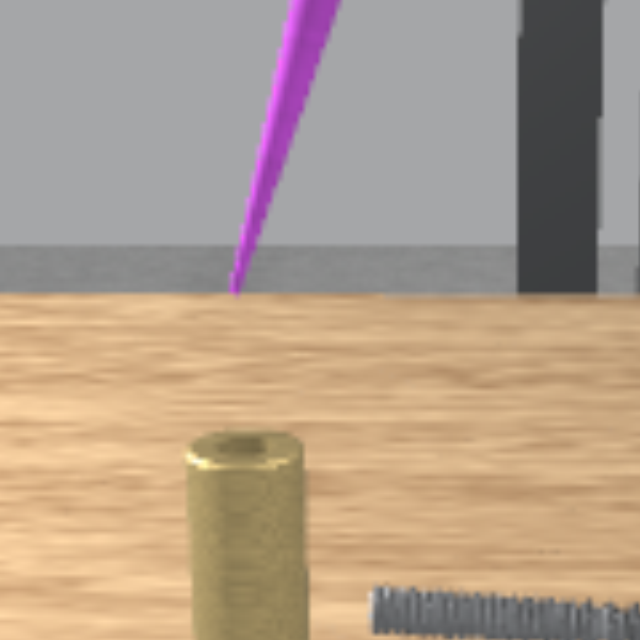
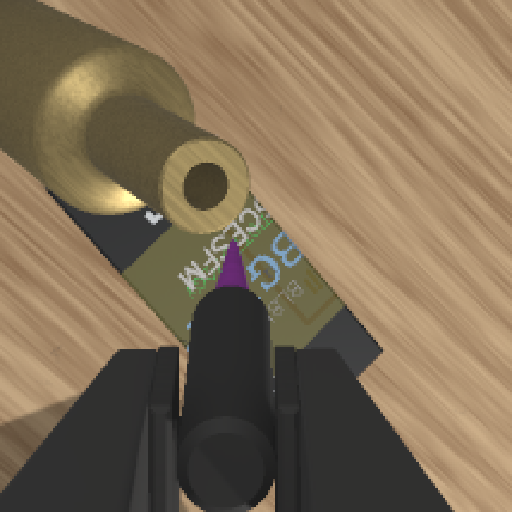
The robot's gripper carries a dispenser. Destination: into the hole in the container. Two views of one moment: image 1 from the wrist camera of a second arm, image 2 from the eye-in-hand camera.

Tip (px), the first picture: (233, 294)
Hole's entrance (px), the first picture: (244, 446)
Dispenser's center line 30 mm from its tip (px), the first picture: (308, 25)
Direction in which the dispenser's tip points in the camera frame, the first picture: [-0.27, 0.96, 0.08]
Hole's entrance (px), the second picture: (205, 186)
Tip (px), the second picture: (233, 243)
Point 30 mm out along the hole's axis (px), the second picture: (291, 239)
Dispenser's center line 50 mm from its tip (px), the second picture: (229, 365)
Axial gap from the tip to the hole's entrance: 16.1 mm
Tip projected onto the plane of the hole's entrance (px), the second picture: (191, 215)
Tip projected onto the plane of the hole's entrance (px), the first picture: (239, 434)

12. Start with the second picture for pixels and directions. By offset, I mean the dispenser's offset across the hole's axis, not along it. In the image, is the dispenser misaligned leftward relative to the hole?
Yes

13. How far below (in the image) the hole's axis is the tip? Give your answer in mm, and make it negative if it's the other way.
3.8

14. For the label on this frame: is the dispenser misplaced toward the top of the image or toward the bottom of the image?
Bottom

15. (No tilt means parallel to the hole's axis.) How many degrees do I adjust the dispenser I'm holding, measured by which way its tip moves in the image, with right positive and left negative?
-21°
